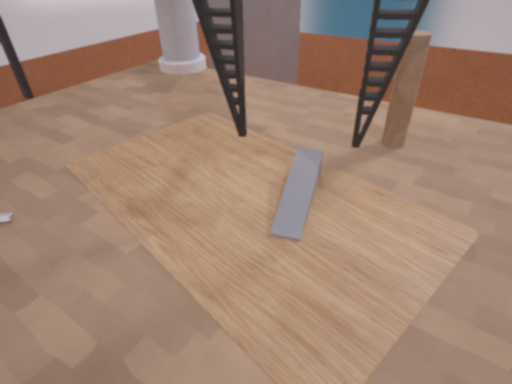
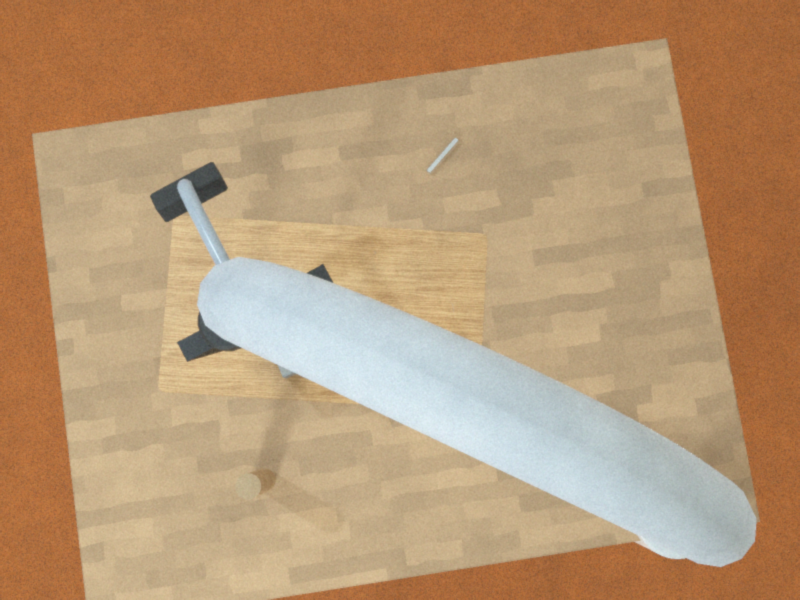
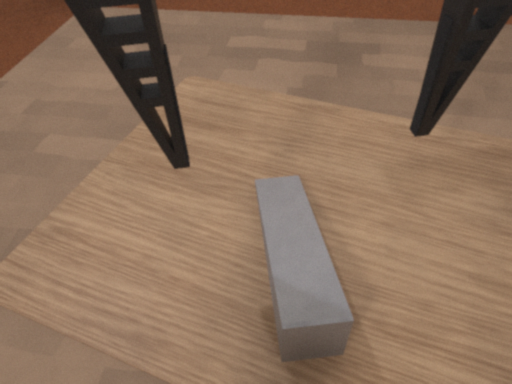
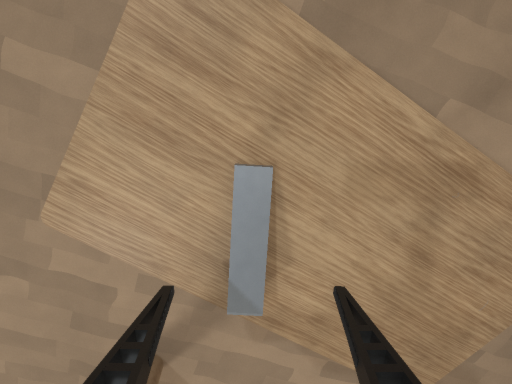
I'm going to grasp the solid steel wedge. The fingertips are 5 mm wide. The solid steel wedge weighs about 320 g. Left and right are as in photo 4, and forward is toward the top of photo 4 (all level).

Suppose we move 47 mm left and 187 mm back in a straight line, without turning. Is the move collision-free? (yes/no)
no
